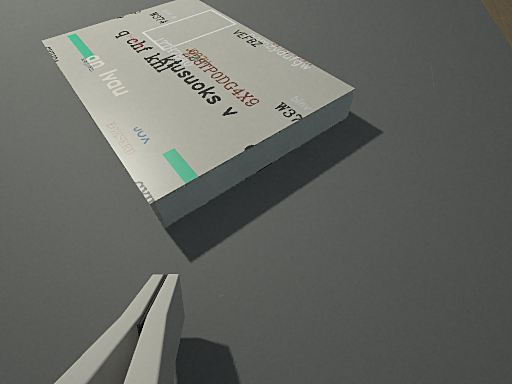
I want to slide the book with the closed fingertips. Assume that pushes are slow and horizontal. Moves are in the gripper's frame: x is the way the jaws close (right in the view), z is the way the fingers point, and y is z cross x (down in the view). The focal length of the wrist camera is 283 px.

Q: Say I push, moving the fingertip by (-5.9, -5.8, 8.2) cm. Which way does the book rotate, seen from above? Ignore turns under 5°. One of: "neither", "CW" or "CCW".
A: neither

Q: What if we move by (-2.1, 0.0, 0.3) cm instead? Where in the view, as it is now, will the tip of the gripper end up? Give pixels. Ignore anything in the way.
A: (117, 293)

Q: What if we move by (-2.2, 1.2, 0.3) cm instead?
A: (120, 317)
